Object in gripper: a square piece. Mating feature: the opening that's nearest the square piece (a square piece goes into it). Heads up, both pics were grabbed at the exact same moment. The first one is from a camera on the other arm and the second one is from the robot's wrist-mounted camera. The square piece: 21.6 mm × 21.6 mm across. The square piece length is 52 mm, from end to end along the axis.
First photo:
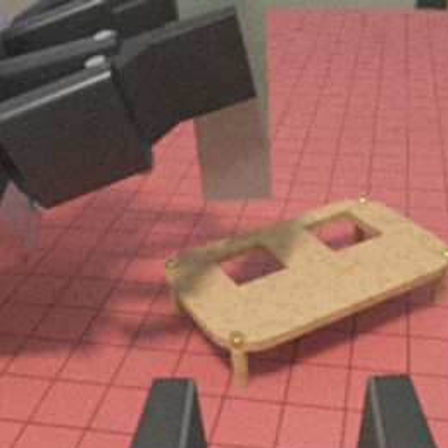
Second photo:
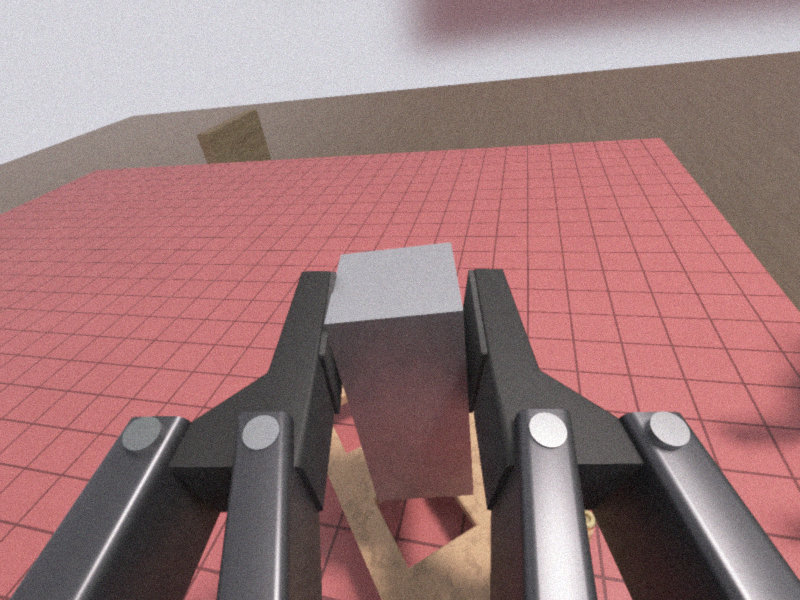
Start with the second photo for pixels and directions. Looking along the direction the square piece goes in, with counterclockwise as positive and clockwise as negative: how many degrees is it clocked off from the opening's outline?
-28°
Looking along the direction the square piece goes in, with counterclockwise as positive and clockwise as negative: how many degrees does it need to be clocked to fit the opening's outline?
28°
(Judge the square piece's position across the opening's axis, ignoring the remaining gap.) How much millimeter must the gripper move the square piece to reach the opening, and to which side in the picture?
3 mm to the left
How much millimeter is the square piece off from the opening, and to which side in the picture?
3 mm to the right
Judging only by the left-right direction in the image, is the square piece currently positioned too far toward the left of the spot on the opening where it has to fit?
No
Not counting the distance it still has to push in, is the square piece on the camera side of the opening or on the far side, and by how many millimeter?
On the camera side, 3 mm.
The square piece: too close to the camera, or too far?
Too close
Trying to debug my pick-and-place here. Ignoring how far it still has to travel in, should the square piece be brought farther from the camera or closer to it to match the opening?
Farther
